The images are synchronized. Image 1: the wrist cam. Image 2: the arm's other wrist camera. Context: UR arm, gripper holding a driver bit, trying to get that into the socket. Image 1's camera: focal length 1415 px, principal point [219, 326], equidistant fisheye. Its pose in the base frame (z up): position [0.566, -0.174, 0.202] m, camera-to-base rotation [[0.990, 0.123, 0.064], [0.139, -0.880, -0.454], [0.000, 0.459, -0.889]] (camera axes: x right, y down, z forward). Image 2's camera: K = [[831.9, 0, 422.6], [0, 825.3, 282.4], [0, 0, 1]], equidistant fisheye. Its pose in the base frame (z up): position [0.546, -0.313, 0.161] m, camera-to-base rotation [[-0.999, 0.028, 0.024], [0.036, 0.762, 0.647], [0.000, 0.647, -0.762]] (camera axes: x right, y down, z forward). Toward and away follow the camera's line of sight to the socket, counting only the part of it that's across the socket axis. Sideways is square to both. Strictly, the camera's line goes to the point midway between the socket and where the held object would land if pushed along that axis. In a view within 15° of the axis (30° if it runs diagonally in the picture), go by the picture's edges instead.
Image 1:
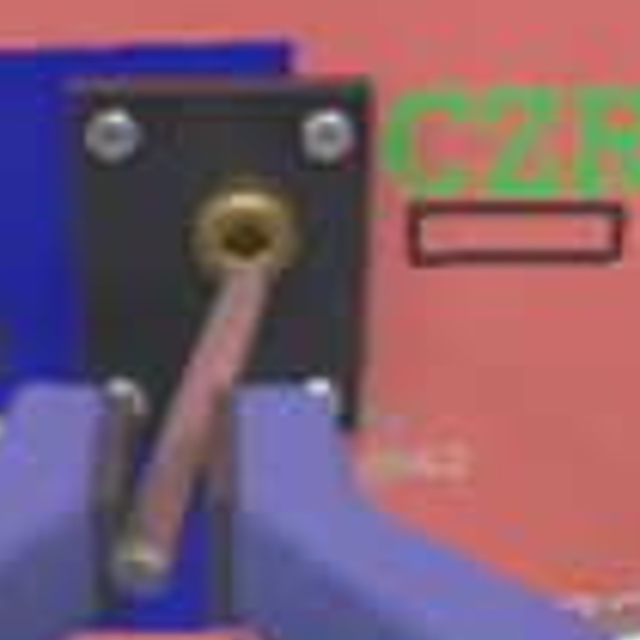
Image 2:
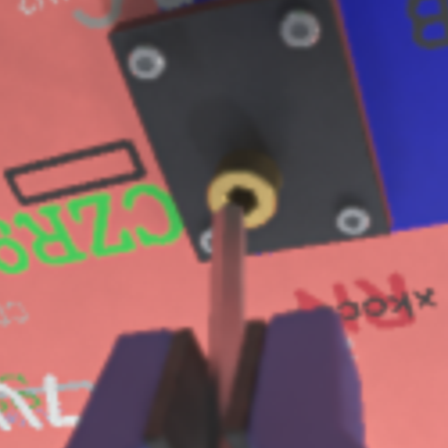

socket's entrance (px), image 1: [246, 244]
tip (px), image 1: [248, 285]
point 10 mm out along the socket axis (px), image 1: [247, 281]
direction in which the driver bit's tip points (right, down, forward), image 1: [0.18, -0.46, 0.87]
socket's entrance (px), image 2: [241, 200]
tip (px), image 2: [229, 215]
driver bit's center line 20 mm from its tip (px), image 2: [227, 295]
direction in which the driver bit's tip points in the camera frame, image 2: [-0.18, -0.61, 0.77]
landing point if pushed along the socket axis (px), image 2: [236, 190]
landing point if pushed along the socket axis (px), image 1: [246, 260]
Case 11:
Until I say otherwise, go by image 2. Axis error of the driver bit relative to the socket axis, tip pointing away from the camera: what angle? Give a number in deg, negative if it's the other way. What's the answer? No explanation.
+6
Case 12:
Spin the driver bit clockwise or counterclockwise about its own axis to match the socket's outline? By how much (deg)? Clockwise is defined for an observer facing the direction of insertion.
Unclear from this view: probably between 7° clockwise and 27° counterclockwise. A closer look or another angle would help.
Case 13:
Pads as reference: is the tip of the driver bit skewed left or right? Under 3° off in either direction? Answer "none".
left
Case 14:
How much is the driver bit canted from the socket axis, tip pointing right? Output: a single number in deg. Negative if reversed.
-9
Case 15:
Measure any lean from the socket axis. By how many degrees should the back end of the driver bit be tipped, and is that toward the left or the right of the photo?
9°, toward the left.
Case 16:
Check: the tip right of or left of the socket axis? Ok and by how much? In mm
1.1 mm left
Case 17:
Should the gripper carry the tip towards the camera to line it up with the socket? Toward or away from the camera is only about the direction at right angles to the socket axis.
no
